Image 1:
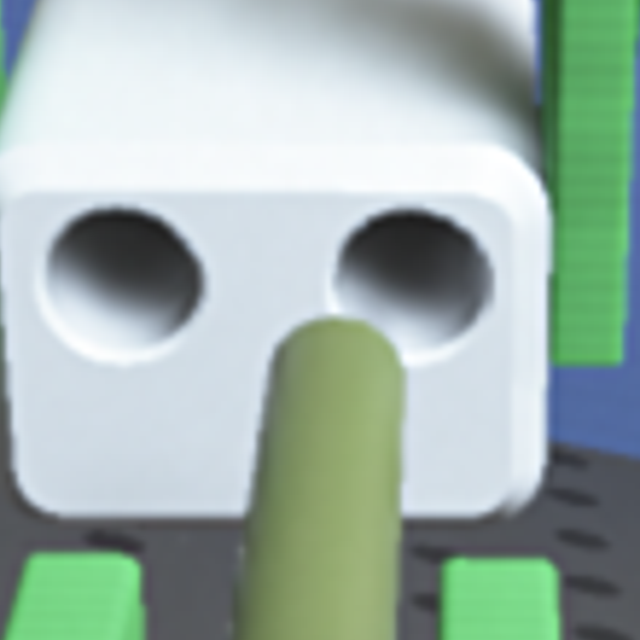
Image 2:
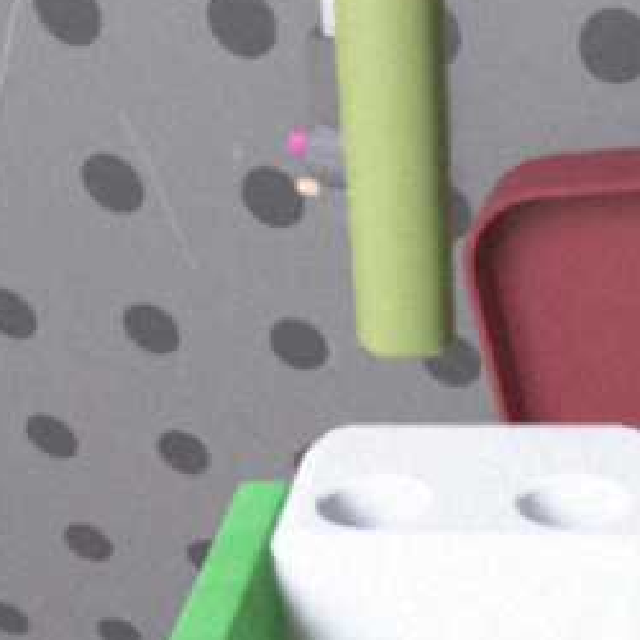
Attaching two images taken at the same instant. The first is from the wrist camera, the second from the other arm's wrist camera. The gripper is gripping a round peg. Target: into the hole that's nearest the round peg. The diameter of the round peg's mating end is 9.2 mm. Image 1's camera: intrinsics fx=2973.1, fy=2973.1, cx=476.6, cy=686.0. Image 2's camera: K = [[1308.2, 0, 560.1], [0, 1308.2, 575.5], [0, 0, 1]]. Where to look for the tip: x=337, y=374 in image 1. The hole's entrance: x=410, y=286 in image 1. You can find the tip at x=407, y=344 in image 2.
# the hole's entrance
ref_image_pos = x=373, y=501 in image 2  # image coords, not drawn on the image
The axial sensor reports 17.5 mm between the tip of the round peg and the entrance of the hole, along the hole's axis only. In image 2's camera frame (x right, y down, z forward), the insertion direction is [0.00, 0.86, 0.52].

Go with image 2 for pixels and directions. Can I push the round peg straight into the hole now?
No. Swing the round peg's back end 2° further from the camera, pivoting on its tip. Shift the round peg 4.4 mm to the left and 2.2 mm further from the camera. Then slide it straight in.
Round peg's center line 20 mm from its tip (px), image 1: x=324, y=509
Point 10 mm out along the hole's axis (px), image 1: x=409, y=347
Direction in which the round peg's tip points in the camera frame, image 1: [0.00, -0.49, 0.87]
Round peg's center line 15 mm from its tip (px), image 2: x=399, y=186
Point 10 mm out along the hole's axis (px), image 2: x=366, y=411
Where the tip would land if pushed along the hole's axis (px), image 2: x=417, y=508
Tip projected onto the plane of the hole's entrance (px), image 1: x=344, y=265
